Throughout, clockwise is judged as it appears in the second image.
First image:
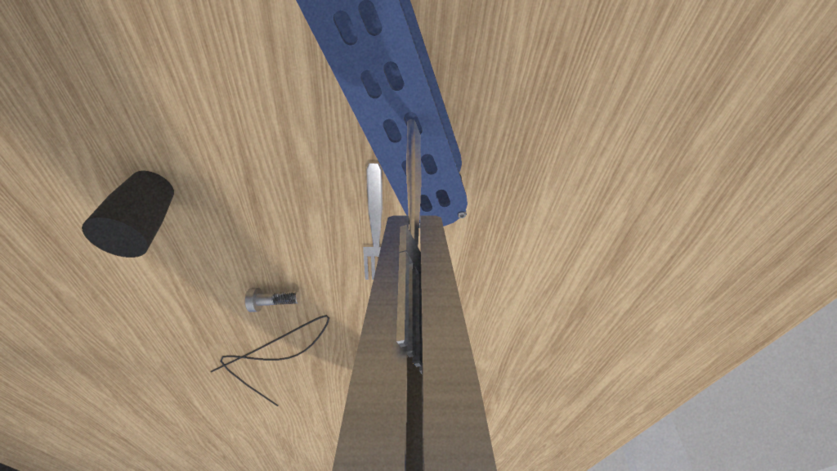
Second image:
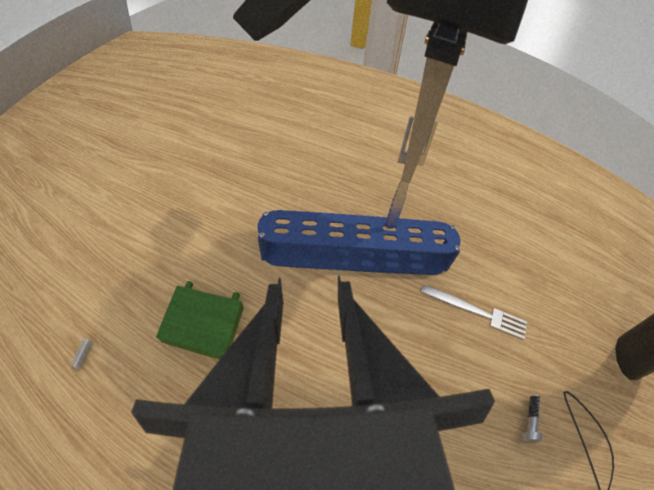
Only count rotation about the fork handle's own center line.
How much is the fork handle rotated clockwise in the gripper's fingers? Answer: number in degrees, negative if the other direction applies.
-20
